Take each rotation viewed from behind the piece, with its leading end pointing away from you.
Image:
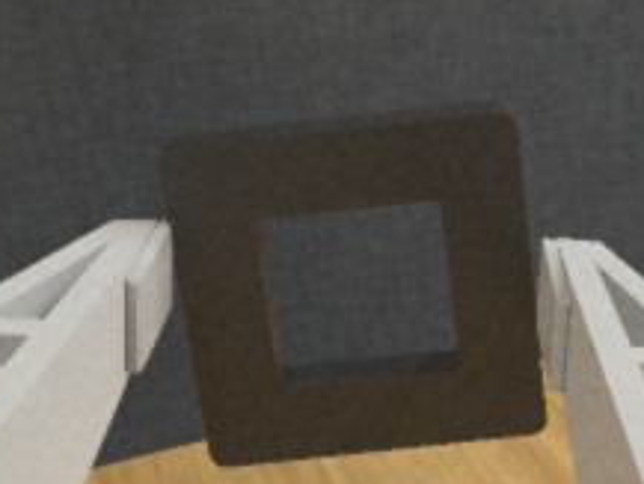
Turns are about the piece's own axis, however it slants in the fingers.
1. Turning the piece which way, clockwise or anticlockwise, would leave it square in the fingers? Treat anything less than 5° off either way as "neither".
clockwise

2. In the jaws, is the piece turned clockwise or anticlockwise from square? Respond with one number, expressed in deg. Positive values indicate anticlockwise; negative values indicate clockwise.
9

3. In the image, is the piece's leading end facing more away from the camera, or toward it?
away
